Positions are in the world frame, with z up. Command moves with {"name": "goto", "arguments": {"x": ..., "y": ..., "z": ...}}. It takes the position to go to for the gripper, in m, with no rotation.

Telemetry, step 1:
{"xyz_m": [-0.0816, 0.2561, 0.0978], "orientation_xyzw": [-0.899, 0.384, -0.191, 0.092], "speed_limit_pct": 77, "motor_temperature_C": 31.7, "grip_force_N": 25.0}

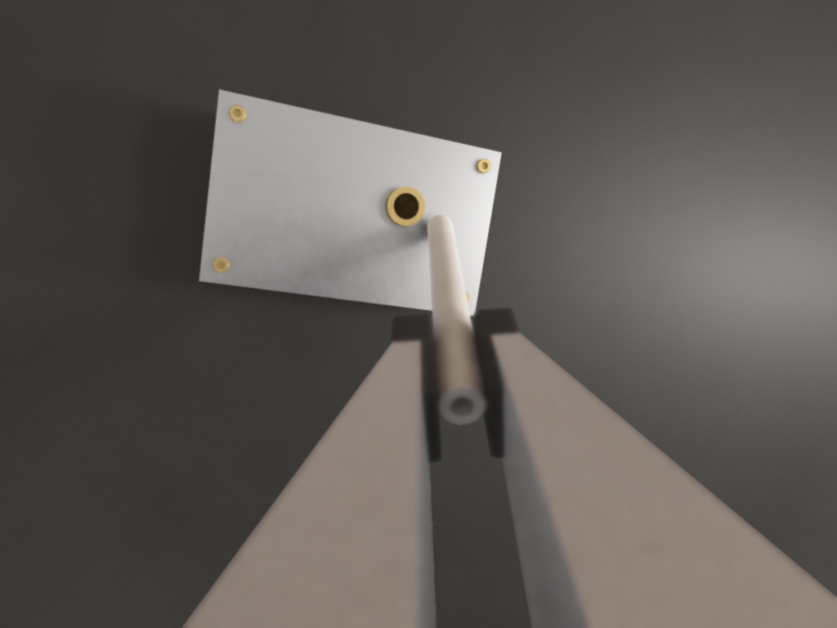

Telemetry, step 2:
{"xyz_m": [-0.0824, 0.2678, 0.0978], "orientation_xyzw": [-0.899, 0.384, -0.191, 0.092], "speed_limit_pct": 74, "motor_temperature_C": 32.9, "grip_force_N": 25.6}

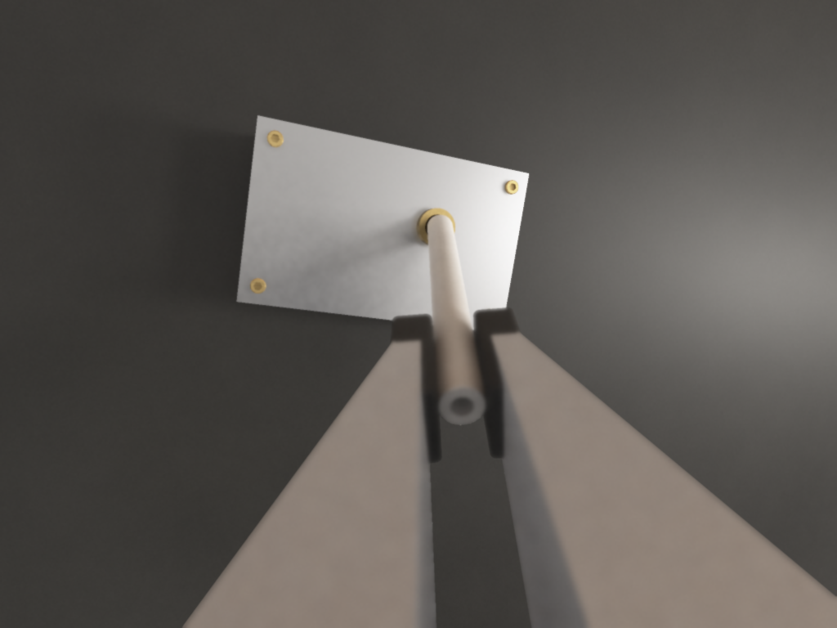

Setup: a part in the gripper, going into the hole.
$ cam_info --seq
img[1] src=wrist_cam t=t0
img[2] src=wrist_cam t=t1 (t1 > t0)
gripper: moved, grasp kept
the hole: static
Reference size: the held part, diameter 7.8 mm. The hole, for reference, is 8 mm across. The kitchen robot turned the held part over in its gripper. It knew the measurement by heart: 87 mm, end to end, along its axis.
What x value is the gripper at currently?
-0.0824

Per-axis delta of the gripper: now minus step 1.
[-0.0008, 0.0117, 0.0000]
